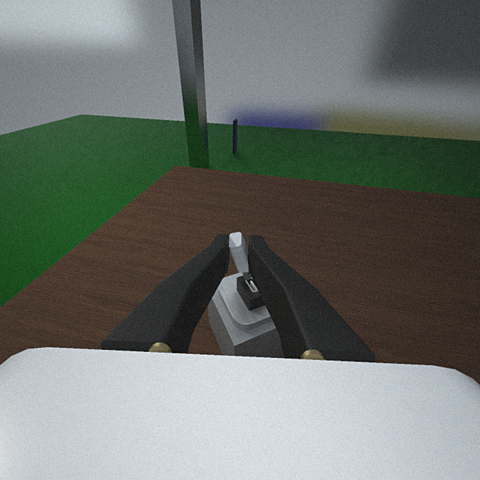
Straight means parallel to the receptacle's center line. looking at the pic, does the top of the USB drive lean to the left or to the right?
left
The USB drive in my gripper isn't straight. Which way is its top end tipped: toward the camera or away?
Toward the camera.
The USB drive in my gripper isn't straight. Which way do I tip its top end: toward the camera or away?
Away from the camera.
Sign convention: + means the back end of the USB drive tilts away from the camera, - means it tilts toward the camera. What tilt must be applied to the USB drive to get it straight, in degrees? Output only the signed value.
+8
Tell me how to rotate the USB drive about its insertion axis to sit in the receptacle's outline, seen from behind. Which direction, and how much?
Counterclockwise, 27 degrees
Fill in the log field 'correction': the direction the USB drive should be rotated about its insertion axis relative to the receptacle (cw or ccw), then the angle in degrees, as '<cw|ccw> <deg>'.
ccw 27
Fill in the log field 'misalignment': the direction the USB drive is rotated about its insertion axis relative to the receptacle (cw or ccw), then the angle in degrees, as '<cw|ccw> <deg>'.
cw 27
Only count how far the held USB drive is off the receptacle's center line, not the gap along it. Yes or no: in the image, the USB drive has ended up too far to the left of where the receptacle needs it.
Yes
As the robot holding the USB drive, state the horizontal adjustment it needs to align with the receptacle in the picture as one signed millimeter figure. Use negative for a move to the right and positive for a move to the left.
-5 mm
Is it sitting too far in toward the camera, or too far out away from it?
Too far out away from it
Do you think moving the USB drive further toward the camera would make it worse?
No
